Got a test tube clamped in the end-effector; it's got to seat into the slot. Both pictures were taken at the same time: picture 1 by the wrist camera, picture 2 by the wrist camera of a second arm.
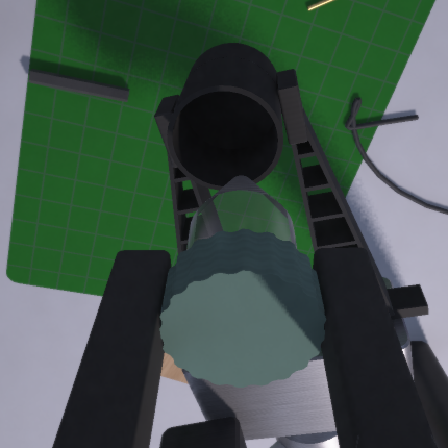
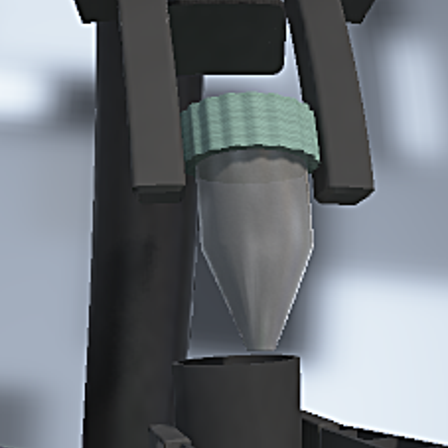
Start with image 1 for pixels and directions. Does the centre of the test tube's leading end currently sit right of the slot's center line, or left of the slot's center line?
right
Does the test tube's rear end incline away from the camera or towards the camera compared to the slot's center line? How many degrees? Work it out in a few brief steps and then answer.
Tip at (241,185)
50 mm back along its center line: (242,313)
If it were straight, that would be at (230,313)
The difference has a component of 1.0 px towards the camera
At about 3.49 px/mm, that's 1.0 / 3.49 = 0.3 mm
Its rear end leans asin(0.3 / 50) = 0° that way
Final answer: 0°
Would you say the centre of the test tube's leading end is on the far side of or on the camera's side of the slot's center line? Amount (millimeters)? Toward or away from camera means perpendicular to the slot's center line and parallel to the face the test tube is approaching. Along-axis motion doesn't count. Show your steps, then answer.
Image 1: tip at (241,185), slot at (225,141)
Image 2: tip at (260,350), slot at (235,359)
Let g be the gap along the axis, d the offset away from image 1's camera, and s the offset to the right in image 1
s ≈ 6.1 mm
In image 1 it looks 11.7 mm out along the axis: 0.45 g + 0.89 d - 0.04 s = 11.7
In image 2 it looks 1.9 mm out along the axis: 1.0 g - 0.07 d = 1.9
Solving: g = 2.7 mm, d = 12.0 mm
Final answer: far side, 12.0 mm
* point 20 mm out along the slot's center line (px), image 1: (219,177)
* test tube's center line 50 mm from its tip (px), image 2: (248,139)
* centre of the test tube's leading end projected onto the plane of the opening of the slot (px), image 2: (261,362)
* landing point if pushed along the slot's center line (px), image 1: (241,180)
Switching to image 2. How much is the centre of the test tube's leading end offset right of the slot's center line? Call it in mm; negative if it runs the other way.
6.3
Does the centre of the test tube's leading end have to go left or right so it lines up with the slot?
left
